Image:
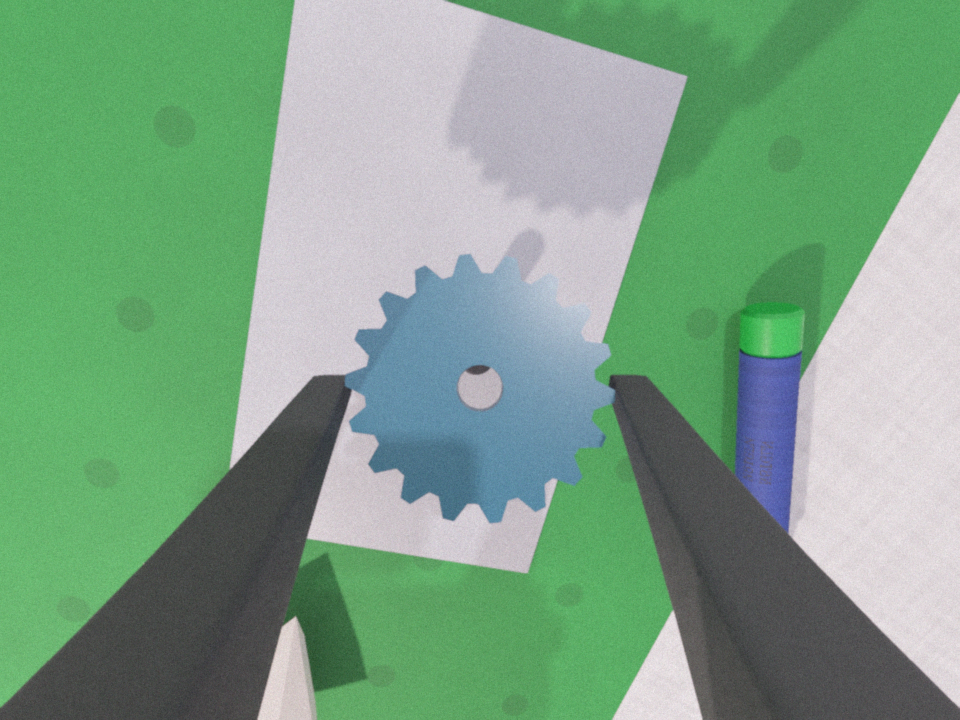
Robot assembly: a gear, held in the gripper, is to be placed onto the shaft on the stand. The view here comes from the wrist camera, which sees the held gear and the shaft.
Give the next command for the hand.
Swing the gear's tail end 19° away from the viewer, pivoting on its leading end. Shift the gear 0.7 mm to the right. Then guide it straight on.
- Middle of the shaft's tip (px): (476, 359)
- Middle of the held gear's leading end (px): (480, 386)
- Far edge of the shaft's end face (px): (480, 372)
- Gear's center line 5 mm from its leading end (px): (480, 387)
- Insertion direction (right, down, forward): [-0.08, -0.30, 0.95]
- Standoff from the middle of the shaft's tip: 17.0 mm
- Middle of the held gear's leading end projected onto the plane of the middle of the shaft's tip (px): (473, 359)
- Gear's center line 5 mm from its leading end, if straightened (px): (482, 396)
